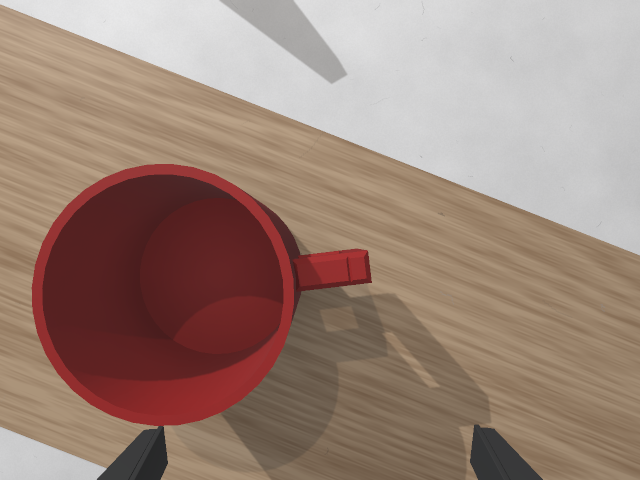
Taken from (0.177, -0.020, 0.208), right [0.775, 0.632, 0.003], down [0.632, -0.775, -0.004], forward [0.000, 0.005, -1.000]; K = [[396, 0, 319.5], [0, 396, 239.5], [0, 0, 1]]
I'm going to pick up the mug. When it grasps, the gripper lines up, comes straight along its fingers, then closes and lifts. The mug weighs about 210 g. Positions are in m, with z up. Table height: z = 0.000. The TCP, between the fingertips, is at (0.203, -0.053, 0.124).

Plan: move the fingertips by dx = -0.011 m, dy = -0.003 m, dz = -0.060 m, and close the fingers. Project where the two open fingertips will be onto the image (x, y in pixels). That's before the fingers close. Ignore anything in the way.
(201, 344) and (378, 344)

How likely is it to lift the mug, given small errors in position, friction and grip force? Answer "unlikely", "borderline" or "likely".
likely
